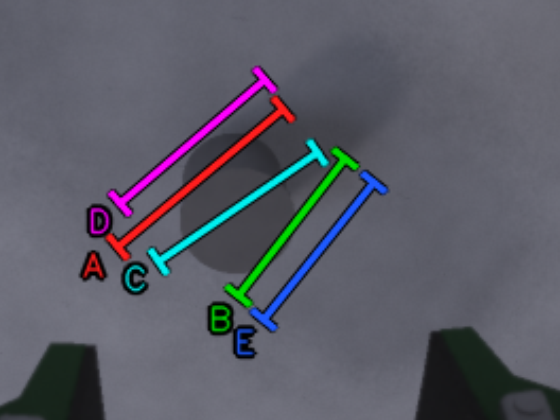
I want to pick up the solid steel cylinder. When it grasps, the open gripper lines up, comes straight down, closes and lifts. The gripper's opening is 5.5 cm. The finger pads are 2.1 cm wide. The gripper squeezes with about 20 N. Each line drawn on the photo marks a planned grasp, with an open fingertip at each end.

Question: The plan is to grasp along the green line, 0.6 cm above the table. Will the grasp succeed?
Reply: No.
